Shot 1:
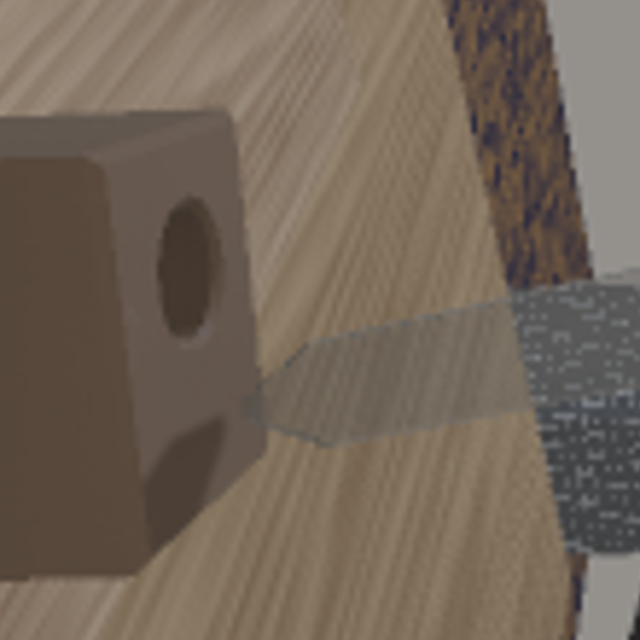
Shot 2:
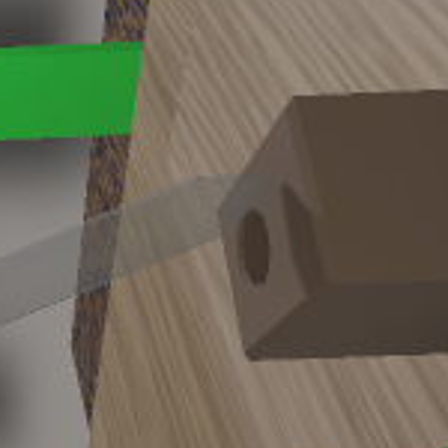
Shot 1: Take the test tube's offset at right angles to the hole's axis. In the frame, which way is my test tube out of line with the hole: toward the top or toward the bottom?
bottom
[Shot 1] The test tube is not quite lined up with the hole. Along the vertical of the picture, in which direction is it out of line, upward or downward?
Downward
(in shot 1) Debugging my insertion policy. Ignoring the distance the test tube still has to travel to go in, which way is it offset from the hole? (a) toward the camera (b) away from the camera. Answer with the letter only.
b
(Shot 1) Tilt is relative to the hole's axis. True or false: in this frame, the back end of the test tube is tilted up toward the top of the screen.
True
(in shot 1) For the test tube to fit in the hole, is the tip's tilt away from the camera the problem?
Yes
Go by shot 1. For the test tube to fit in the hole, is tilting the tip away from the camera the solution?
No
